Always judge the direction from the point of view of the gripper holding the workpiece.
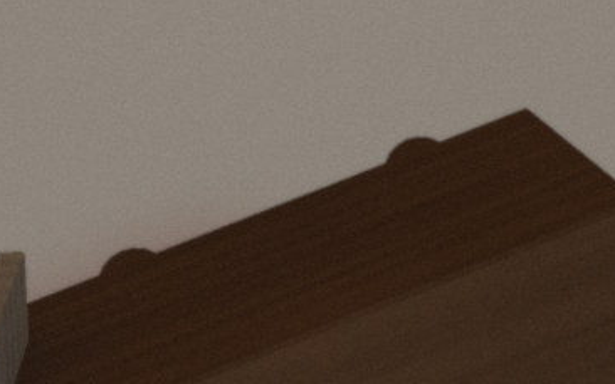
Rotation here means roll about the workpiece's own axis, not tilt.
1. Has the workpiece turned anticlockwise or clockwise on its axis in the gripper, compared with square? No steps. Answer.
Anticlockwise

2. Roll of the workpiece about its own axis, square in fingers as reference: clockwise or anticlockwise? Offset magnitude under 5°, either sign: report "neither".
Anticlockwise
